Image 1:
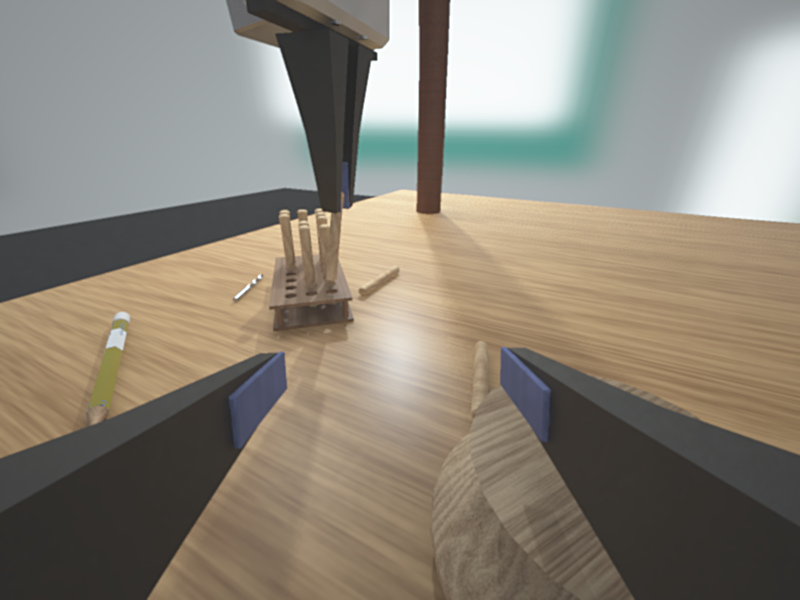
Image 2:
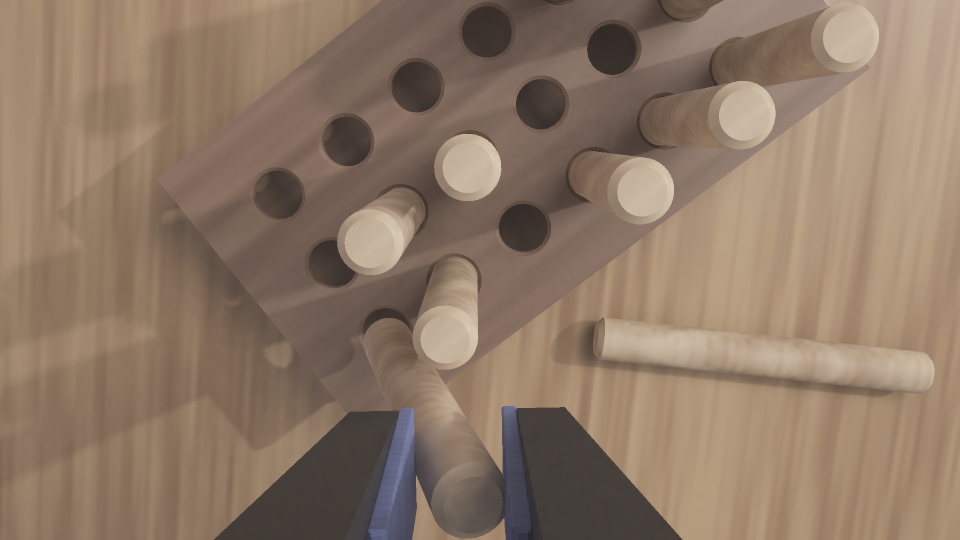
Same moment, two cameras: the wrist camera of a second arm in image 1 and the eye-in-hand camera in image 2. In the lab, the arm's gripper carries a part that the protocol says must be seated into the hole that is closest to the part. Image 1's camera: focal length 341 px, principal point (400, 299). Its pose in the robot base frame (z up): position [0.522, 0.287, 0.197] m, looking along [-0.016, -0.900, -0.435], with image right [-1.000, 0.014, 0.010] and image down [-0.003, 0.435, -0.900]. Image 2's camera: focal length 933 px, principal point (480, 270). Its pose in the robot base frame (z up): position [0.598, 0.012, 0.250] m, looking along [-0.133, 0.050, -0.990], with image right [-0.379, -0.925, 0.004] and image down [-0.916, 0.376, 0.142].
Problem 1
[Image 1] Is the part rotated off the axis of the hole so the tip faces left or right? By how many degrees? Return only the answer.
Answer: left, 9 deg

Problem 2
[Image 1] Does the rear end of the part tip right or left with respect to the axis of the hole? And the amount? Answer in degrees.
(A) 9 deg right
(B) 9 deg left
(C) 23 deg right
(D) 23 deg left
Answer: A

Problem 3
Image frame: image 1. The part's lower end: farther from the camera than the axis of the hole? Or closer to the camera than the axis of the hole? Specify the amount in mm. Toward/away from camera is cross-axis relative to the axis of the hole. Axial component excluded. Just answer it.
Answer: farther, 1.2 mm

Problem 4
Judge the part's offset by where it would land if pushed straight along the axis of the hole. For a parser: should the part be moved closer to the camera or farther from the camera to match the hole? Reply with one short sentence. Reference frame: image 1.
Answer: It should be moved closer to the camera.

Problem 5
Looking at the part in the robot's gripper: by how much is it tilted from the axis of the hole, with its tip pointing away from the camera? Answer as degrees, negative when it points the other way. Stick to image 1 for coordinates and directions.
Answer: -9

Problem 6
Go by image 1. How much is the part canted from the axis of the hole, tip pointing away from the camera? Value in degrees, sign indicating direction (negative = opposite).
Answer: -9
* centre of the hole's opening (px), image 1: (331, 291)
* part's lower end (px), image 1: (331, 280)
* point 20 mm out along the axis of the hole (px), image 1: (329, 267)
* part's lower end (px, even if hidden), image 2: (387, 340)
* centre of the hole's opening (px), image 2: (385, 332)
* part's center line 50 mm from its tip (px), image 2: (442, 445)
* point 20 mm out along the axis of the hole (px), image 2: (373, 358)
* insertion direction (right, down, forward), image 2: [0.00, -0.14, 0.99]
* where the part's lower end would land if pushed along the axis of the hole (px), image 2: (391, 329)
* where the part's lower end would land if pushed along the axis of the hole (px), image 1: (332, 290)

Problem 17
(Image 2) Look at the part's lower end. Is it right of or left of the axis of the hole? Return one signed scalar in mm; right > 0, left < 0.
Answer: 1.1

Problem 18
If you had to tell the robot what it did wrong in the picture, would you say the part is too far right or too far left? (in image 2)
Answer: I'd say it's too far right.

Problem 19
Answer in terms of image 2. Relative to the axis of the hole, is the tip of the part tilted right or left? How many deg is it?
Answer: left, 13 deg
